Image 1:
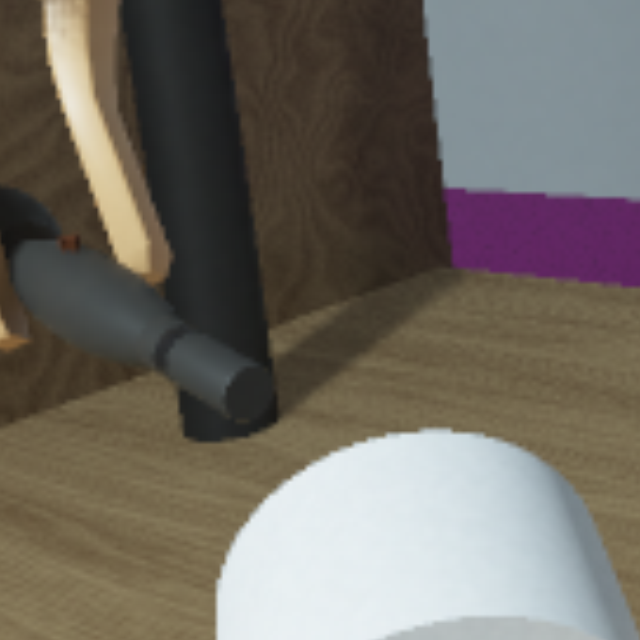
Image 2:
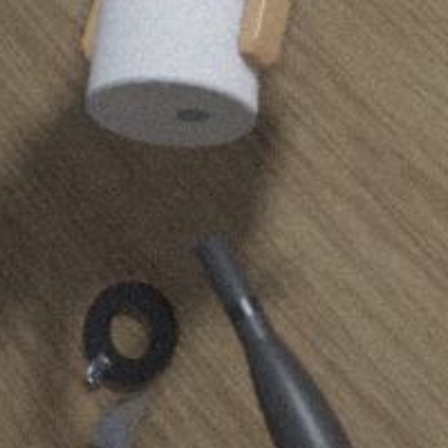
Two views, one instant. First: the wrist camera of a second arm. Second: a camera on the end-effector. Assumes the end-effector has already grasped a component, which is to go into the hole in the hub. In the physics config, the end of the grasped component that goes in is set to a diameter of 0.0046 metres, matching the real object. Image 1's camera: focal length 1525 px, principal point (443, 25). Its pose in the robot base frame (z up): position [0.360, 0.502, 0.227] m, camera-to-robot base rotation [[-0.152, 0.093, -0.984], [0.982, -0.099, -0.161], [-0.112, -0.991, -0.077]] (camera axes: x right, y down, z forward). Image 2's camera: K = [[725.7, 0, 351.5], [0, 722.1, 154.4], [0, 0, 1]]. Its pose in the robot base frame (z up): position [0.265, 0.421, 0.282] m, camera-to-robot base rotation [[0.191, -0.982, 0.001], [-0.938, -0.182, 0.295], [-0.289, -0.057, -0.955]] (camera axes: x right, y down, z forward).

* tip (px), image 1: (249, 394)
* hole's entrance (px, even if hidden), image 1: (363, 609)
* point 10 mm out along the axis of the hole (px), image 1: (346, 511)
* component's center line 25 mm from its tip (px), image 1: (114, 314)
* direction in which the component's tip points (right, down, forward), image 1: [0.59, 0.09, -0.80]
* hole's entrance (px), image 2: (194, 116)
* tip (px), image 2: (209, 242)
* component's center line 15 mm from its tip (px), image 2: (259, 340)
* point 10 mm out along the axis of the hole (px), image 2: (189, 177)
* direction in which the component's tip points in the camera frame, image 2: [-0.49, -0.82, 0.30]
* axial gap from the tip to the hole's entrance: 21 mm
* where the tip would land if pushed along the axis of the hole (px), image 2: (218, 101)
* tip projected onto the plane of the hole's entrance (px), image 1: (267, 583)
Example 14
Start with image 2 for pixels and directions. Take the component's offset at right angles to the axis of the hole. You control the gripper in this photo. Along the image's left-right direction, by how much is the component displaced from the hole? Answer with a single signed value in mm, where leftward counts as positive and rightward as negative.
-3 mm
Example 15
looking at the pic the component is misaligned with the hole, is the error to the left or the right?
to the right
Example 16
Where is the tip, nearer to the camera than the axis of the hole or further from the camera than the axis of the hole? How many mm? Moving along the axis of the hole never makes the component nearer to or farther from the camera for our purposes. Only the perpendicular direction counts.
6 mm nearer
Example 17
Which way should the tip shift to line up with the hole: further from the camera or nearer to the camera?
further
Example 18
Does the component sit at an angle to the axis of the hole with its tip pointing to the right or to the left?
left
